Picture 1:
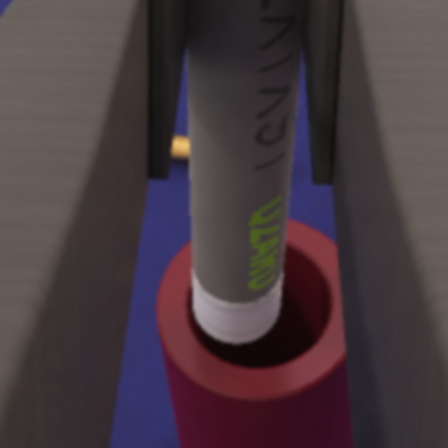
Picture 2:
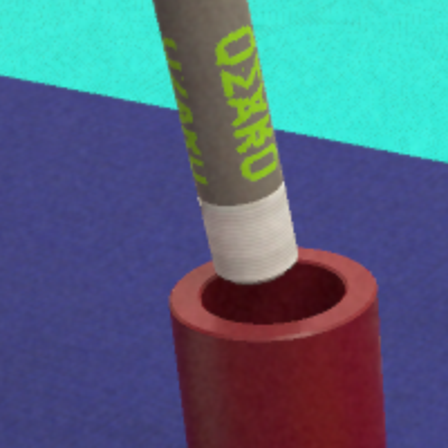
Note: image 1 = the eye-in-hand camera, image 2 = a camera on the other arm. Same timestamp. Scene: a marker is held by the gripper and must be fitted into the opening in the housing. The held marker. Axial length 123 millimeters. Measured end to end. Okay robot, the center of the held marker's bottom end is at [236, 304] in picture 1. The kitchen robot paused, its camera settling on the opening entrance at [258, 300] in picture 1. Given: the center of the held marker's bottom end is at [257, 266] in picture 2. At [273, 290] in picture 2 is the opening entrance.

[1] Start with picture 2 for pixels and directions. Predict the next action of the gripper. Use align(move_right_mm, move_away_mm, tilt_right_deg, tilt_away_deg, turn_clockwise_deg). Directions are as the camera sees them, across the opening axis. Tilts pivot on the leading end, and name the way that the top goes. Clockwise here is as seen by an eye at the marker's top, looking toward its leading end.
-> align(1.8, -3.0, 6, 4, 0)
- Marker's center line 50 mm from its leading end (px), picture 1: [243, 85]
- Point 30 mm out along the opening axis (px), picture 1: [248, 163]
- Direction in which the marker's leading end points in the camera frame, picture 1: [-0.02, 0.66, 0.75]
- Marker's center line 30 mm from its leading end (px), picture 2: [212, 58]
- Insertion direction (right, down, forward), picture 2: [0.01, 0.86, 0.51]
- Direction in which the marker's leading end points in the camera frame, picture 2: [0.10, 0.81, 0.57]
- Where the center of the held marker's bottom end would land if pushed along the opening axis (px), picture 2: [259, 281]
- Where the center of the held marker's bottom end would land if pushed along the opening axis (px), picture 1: [237, 314]
